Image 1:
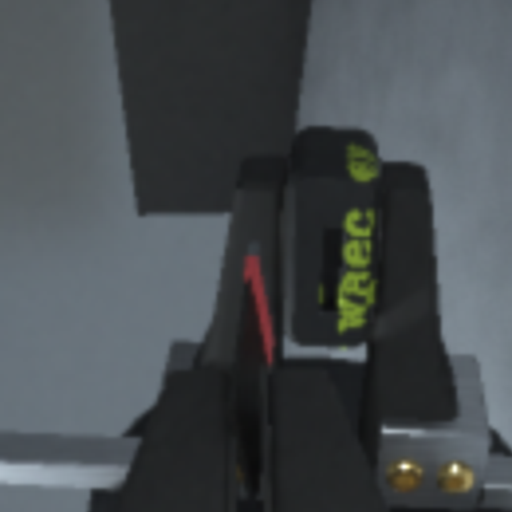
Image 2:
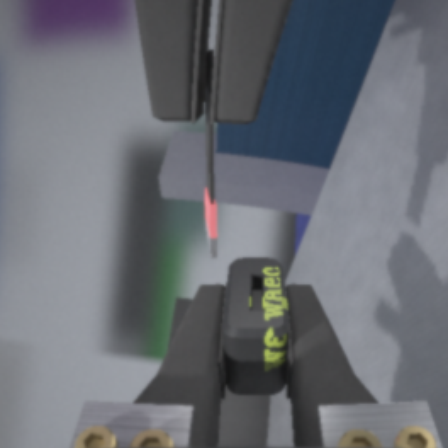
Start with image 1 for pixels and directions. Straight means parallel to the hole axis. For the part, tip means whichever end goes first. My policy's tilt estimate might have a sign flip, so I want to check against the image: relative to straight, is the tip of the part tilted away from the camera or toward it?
The tip is tilted away from the camera.

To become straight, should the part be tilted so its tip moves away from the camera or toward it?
It should be tilted so its tip moves toward the camera.

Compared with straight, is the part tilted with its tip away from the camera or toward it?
It's tilted with its tip away from the camera.

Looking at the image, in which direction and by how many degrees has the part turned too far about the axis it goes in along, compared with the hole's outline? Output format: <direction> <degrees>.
counterclockwise 10.3

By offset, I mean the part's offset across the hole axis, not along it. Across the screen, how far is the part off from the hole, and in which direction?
9 mm to the left

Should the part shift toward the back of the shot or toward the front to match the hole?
Toward the back

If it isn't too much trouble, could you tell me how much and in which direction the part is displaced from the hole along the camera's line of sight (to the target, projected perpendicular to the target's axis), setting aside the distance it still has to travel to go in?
2 mm toward the camera

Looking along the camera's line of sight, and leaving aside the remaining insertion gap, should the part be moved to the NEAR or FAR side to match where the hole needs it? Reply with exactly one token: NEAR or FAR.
FAR

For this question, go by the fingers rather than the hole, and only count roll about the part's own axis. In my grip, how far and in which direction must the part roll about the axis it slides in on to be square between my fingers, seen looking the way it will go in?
10.0° clockwise

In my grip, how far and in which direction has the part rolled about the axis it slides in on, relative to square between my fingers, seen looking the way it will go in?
10.0° counterclockwise

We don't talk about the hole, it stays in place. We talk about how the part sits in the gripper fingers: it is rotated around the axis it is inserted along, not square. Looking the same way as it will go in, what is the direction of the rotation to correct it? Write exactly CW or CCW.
CW
